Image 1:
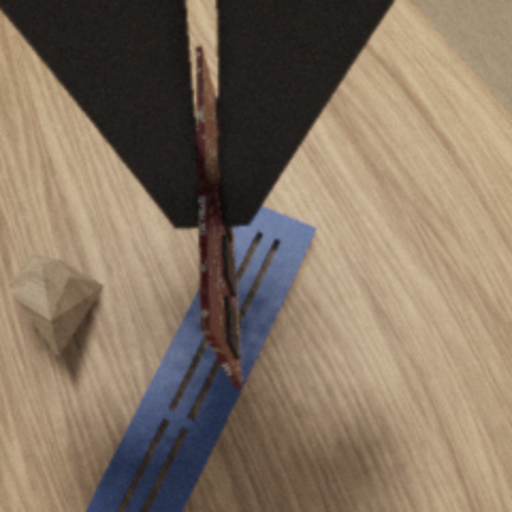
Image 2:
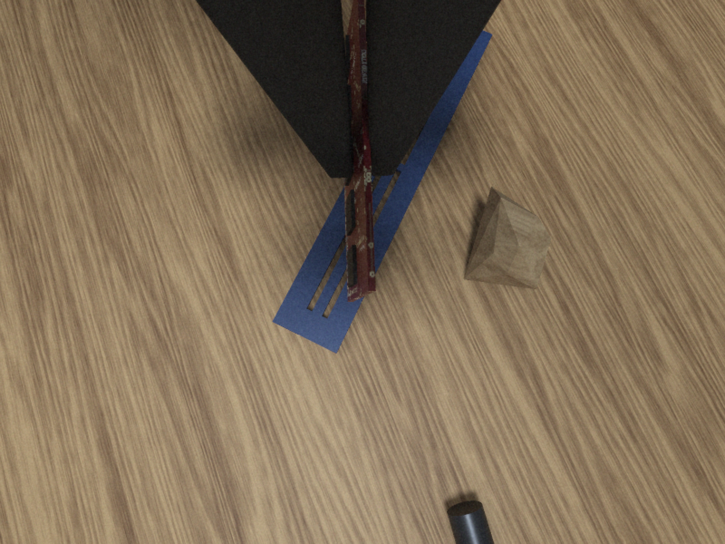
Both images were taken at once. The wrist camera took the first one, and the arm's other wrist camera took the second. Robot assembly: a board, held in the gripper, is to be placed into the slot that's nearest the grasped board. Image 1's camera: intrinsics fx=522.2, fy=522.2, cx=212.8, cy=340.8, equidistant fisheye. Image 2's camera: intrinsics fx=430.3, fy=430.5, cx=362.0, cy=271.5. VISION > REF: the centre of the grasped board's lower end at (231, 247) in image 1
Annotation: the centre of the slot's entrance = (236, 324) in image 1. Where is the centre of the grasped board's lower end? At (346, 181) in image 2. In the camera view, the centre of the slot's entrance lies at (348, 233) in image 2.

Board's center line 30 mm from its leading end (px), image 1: (206, 172)
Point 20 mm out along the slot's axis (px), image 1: (235, 305)
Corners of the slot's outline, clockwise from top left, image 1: (274, 239), (280, 242), (194, 419), (187, 415)
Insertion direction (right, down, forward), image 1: [0.06, 0.27, 0.96]
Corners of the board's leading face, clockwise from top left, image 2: (340, 73), (345, 74), (352, 296), (347, 296)
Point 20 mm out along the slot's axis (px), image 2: (347, 217)
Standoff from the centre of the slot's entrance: 56.6 mm
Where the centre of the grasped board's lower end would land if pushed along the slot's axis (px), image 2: (349, 238)
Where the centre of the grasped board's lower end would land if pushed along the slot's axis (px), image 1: (235, 319)
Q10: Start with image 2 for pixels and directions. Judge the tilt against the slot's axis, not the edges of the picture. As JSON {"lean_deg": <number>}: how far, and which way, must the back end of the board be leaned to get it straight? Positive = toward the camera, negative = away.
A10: {"lean_deg": -5.6}
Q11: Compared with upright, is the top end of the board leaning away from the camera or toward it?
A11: toward
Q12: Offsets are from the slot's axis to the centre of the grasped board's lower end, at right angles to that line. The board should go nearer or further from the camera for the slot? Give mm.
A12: Further, 2.0 mm.
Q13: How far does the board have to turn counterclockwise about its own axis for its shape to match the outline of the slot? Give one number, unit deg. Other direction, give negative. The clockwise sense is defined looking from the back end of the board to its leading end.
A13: -28.3
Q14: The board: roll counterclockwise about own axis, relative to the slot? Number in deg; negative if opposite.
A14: +28.3
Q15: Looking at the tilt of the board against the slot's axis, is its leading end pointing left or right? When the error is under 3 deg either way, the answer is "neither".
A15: Left
